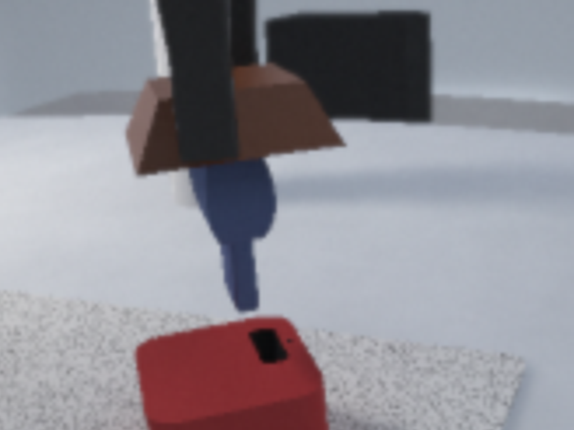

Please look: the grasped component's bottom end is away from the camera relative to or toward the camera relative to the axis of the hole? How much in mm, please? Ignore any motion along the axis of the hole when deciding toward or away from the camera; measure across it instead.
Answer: Hard to tell from this view: somewhere between 5.0 mm toward and 6.0 mm away. A closer look or another angle would help.
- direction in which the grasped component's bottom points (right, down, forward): [0.01, 0.89, 0.45]

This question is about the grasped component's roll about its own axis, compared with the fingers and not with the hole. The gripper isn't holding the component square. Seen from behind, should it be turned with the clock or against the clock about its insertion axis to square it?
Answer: It should be turned with the clock.

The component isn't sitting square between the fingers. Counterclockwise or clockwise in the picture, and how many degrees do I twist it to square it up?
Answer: Clockwise, 17°
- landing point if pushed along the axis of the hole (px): [248, 344]
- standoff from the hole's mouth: 16.9 mm

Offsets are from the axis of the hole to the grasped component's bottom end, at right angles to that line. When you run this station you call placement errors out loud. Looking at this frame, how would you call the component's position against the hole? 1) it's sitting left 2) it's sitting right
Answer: 1
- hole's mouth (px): [268, 345]
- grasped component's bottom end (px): [242, 297]
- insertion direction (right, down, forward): [0.02, 0.90, 0.44]
